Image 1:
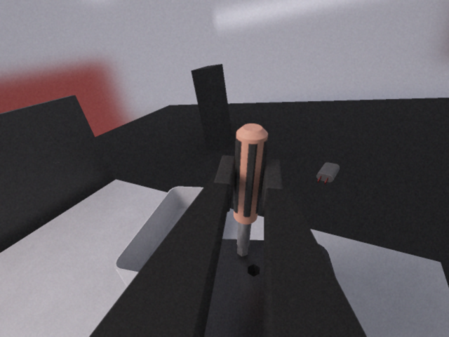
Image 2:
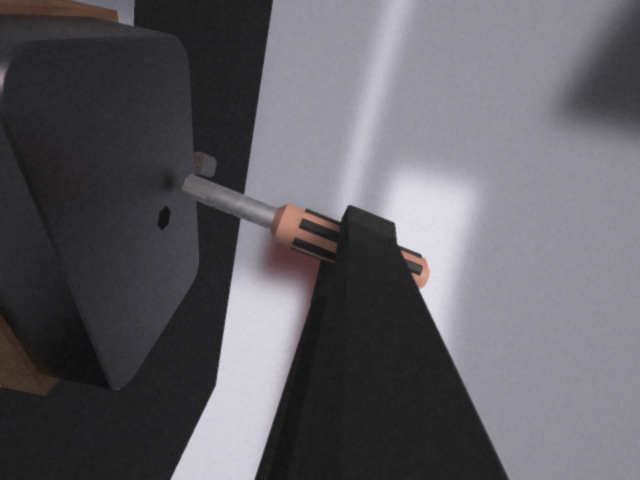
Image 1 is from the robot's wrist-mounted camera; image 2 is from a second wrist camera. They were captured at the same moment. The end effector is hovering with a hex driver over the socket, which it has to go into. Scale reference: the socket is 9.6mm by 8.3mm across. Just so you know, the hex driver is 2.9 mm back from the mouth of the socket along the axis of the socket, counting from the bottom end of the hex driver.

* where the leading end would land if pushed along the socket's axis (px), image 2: x=178, y=182

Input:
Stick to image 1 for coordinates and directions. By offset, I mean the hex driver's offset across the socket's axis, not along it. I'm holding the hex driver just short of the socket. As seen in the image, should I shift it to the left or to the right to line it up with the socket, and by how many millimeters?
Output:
To the right, 6.2 mm

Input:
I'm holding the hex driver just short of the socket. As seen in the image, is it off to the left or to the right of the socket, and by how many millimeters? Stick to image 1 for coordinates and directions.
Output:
To the left, 6.2 mm

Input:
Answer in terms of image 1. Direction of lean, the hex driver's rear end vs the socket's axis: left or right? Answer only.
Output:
right
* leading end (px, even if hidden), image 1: x=242, y=251
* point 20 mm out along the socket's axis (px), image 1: x=251, y=250
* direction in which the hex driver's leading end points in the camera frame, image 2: [-0.93, -0.37, -0.05]
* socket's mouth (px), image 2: x=164, y=218
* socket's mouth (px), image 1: x=253, y=270
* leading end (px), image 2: x=186, y=184

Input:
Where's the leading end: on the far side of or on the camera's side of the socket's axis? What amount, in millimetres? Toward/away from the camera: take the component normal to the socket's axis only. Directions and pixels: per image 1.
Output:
far side, 13.9 mm

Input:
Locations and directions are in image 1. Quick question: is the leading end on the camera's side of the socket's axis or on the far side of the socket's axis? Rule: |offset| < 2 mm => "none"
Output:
far side
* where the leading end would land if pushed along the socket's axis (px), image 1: x=242, y=254
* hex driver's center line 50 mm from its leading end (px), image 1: x=246, y=202
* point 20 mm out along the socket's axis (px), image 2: x=217, y=229

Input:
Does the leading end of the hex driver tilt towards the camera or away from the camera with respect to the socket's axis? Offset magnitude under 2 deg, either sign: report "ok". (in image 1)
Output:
away

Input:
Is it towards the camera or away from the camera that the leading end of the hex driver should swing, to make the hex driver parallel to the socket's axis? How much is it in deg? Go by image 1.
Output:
towards, 5 deg

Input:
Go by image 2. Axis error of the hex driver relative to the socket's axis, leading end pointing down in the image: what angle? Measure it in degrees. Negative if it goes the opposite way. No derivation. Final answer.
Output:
-9

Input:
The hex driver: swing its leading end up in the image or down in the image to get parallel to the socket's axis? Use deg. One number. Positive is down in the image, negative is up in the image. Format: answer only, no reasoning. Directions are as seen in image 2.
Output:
9

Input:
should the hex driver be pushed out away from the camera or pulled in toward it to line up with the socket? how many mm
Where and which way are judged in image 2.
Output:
pulled in toward the camera, 5.5 mm
